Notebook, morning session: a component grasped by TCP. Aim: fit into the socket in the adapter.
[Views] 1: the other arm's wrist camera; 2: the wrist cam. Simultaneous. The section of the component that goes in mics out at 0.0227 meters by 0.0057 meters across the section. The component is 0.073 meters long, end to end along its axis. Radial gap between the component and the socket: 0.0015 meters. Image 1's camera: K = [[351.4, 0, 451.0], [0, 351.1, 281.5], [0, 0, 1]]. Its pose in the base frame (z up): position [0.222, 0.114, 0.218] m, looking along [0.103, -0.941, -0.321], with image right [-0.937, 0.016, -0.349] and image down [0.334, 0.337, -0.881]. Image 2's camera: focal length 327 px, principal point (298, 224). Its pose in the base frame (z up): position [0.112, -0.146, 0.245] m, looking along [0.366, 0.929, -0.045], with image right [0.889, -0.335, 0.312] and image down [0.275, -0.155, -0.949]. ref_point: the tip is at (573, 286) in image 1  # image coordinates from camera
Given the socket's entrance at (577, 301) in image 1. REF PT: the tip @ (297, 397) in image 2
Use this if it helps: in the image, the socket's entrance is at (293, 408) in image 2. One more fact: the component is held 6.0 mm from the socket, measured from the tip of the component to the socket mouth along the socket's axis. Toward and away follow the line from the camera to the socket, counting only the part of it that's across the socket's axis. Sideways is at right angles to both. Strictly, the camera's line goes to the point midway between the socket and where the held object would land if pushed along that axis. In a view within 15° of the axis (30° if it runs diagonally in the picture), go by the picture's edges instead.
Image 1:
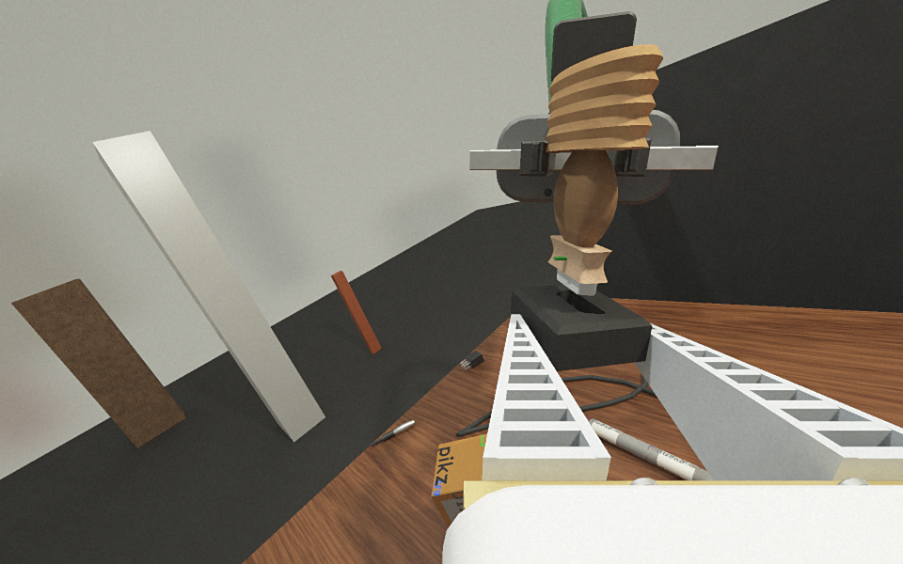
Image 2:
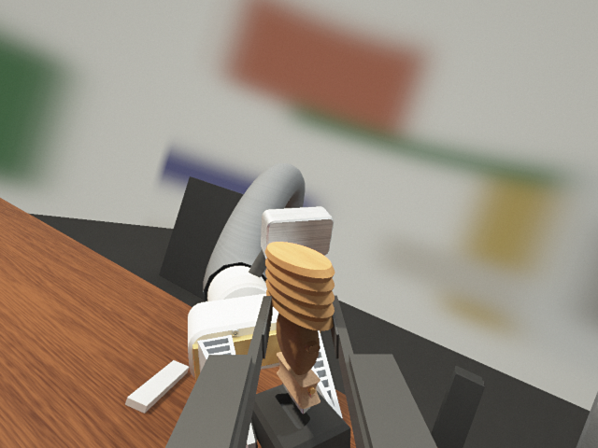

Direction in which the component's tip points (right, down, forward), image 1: [0.01, 0.95, 0.32]

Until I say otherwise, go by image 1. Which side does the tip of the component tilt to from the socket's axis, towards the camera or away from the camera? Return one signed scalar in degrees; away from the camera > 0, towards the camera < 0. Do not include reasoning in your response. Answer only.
0
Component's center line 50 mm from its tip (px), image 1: (588, 146)
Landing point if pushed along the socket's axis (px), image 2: (297, 408)

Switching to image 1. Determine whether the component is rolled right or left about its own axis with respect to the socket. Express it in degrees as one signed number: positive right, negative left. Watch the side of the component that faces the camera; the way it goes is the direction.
-2

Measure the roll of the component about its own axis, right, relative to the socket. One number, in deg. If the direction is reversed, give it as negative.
-2
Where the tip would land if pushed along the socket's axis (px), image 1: (571, 300)
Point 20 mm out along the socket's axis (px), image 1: (583, 250)
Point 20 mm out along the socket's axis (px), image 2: (292, 371)
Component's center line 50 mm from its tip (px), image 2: (296, 301)

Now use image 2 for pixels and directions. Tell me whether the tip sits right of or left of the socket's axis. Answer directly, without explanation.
Right
